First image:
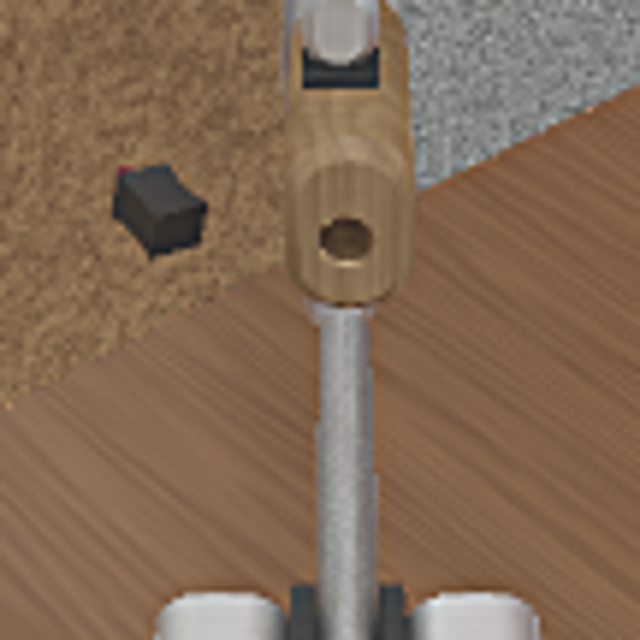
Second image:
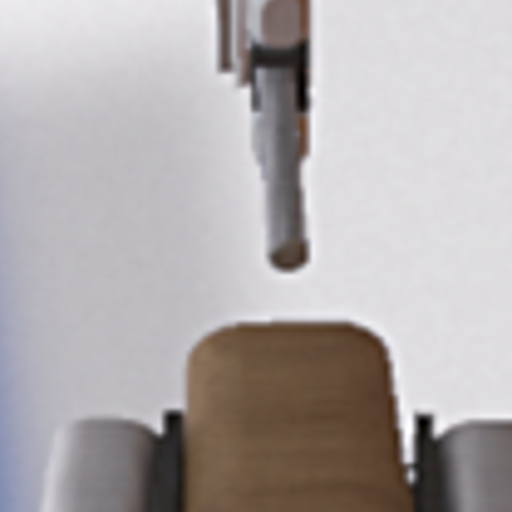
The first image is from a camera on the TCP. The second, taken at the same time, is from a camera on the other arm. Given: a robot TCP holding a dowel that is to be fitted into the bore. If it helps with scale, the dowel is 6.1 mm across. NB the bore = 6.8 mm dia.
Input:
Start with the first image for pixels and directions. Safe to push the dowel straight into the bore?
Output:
Yes. It's lined up and straight, so push it straight in.
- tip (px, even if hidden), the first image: (345, 331)
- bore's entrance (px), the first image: (345, 241)
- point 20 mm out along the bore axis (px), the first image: (345, 334)
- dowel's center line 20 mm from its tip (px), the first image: (346, 439)
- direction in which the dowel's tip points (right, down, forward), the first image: [-0.01, -0.65, 0.76]
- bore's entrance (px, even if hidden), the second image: (296, 354)
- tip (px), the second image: (288, 259)
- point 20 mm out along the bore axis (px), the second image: (289, 257)
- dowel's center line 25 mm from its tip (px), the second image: (281, 157)
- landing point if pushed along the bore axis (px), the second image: (295, 354)
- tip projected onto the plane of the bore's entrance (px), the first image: (345, 240)
